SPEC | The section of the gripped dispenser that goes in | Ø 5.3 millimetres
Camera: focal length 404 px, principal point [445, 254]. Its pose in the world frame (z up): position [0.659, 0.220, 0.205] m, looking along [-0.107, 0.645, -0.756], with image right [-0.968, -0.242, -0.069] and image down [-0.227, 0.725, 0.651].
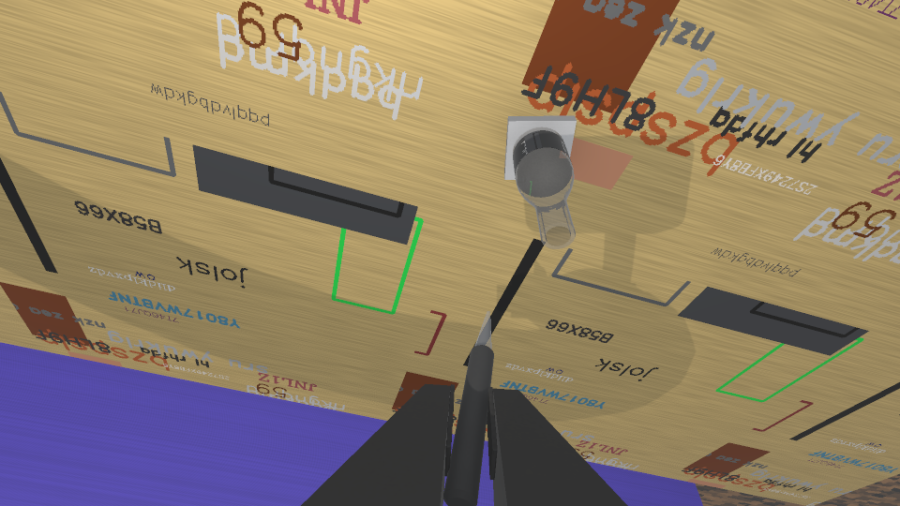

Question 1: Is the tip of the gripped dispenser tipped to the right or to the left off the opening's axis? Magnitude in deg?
right, 4°

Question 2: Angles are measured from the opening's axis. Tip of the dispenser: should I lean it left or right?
Left.

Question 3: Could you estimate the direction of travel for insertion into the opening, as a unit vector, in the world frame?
[0.00, 0.00, -1.00]

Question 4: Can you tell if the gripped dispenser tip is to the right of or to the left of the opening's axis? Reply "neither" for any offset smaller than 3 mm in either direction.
left

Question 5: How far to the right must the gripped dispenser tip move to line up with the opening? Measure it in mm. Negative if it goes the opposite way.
27.4

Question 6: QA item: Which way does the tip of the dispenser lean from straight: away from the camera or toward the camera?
The tip leans 14° away from the camera.

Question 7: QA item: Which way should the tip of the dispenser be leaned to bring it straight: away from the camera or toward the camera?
The tip should be leaned 14° toward the camera.

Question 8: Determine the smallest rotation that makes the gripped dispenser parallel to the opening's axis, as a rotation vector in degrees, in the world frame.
[-10, -10, 0]

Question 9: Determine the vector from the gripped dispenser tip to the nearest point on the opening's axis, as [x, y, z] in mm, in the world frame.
[-25.3, -10.6, 0.0]

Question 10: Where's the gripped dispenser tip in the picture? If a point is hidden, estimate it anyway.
[488, 312]

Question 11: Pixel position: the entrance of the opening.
[558, 236]

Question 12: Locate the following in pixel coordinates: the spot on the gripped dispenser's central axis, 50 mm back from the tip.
[468, 443]

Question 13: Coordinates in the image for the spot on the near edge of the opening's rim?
[557, 226]

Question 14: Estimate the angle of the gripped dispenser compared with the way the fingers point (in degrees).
11°

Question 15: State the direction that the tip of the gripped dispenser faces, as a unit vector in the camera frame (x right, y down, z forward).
[0.18, -0.46, 0.87]

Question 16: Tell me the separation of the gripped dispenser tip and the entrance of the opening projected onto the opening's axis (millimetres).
37.2 mm

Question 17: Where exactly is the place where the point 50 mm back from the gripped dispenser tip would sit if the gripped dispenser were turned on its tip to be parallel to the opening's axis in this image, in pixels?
[491, 472]

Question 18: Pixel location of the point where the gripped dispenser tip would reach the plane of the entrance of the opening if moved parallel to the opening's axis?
[487, 241]
